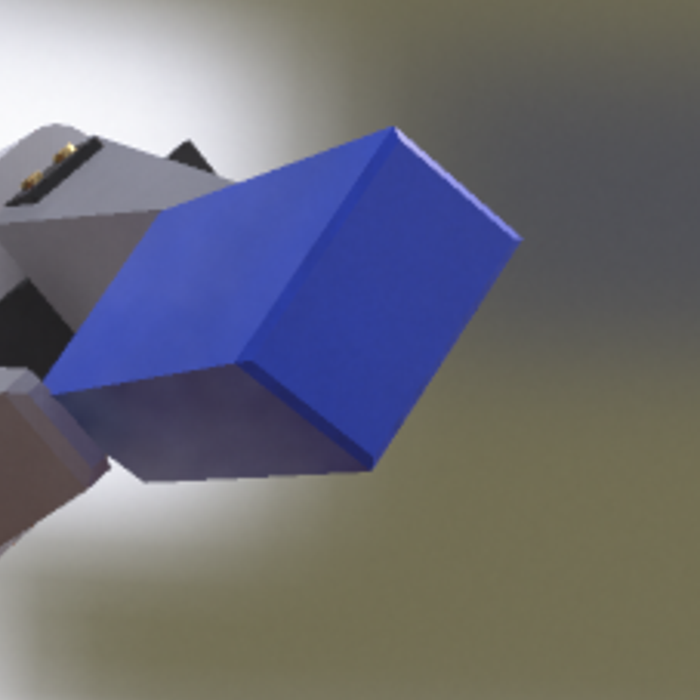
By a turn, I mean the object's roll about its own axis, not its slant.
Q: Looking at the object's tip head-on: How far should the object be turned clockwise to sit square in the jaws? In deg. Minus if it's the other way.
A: 13
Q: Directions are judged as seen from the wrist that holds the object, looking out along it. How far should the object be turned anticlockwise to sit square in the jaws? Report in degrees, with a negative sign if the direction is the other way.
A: 13
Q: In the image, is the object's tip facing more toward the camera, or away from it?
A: toward
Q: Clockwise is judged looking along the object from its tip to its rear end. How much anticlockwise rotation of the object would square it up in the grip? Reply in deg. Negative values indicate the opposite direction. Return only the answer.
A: -13
